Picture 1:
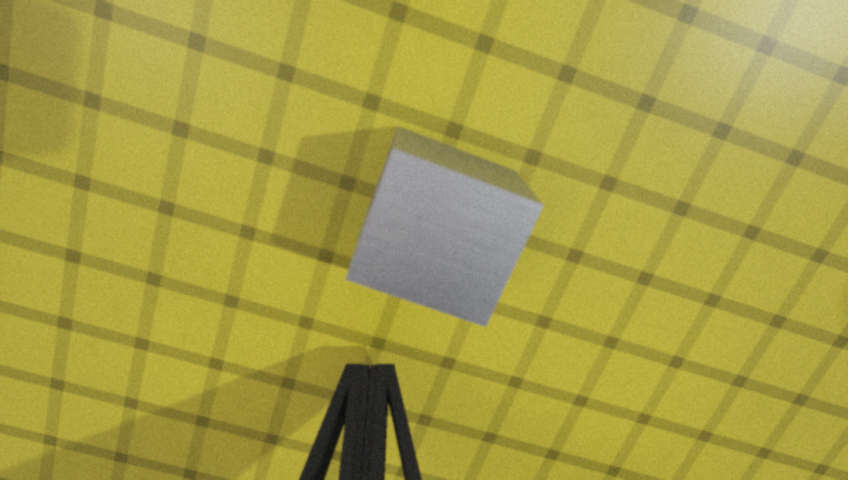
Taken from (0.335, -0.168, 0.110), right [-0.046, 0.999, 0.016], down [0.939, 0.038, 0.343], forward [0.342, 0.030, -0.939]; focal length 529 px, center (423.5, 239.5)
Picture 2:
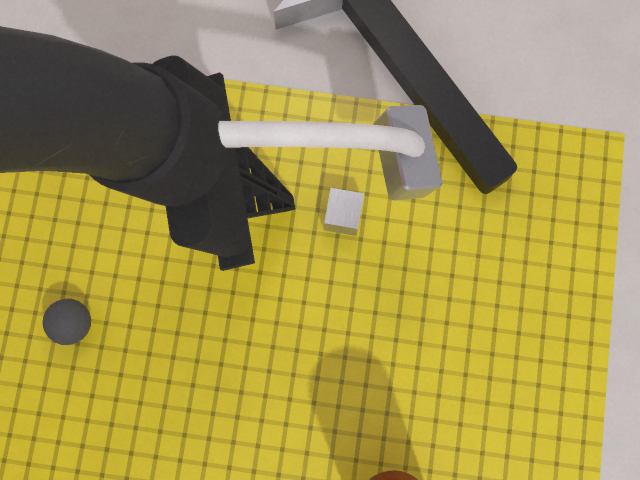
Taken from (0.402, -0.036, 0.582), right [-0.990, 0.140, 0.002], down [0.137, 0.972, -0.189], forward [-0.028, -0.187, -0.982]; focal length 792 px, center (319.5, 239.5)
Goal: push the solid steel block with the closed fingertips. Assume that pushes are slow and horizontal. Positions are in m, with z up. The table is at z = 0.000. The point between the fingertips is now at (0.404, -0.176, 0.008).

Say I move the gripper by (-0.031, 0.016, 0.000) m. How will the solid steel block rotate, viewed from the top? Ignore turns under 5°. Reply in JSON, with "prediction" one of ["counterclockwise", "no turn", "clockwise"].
{"prediction": "counterclockwise"}
